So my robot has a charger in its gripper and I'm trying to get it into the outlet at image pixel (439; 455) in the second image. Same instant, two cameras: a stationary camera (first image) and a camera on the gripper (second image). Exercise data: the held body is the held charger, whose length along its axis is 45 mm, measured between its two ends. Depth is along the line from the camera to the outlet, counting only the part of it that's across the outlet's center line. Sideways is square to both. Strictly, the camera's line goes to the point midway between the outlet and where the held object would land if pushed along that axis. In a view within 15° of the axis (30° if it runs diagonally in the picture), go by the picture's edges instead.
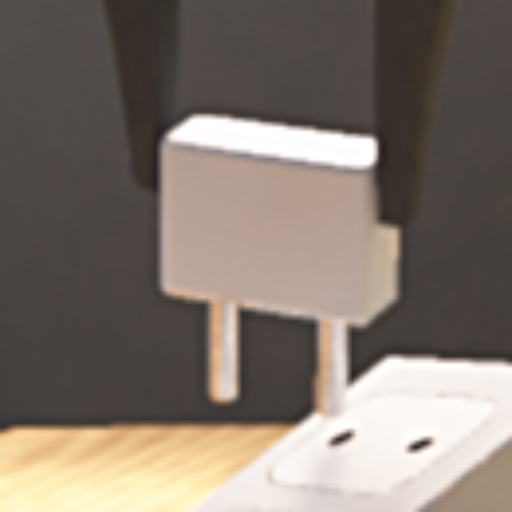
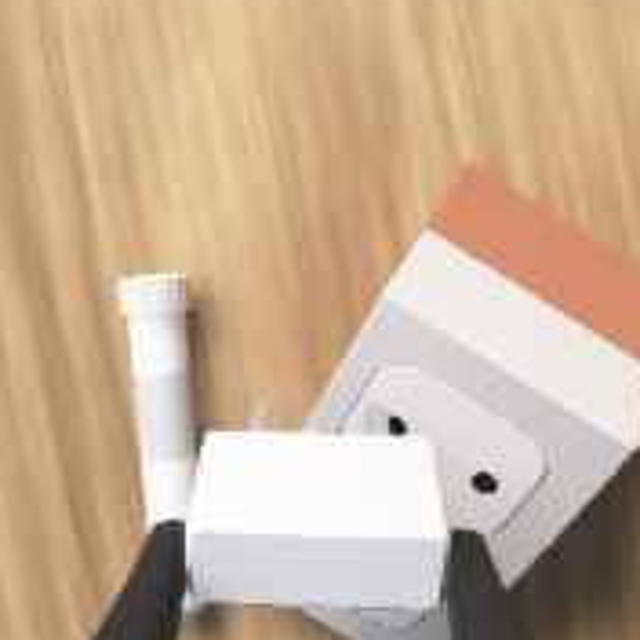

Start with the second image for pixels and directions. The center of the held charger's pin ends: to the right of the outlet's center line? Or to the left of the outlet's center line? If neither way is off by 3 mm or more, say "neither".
left
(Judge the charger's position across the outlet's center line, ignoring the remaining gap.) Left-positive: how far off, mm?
21.6 mm
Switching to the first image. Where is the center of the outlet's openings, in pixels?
(380, 441)
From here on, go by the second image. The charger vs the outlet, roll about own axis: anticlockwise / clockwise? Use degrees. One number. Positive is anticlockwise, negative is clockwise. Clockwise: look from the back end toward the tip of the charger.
+23.8
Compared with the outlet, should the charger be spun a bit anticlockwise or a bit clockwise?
clockwise
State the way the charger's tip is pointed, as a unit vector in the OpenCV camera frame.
[0.03, -0.38, 0.92]
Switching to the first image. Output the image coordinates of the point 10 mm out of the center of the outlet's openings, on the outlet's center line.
(355, 387)
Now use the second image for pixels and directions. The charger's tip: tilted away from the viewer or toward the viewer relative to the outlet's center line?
away
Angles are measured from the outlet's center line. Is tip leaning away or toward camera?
away
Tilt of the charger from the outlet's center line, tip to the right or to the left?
left
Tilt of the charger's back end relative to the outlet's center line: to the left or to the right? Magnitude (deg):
right, 16.2°
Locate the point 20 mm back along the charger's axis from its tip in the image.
(319, 473)
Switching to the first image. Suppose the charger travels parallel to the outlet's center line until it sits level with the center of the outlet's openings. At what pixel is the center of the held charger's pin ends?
(291, 436)
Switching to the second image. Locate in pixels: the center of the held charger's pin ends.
(320, 412)
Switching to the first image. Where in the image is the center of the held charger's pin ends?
(276, 406)
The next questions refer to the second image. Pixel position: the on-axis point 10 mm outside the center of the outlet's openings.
(421, 491)
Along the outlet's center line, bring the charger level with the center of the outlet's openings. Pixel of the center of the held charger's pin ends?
(333, 393)
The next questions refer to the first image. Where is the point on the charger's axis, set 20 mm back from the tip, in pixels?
(277, 290)
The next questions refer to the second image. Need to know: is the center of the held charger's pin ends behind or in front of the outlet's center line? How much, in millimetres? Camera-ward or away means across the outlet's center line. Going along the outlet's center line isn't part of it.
in front, 0.4 mm
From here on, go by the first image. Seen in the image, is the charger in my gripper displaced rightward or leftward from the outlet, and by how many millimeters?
Leftward, 12.4 mm
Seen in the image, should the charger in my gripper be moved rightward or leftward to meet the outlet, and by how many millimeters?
Rightward, 12.4 mm
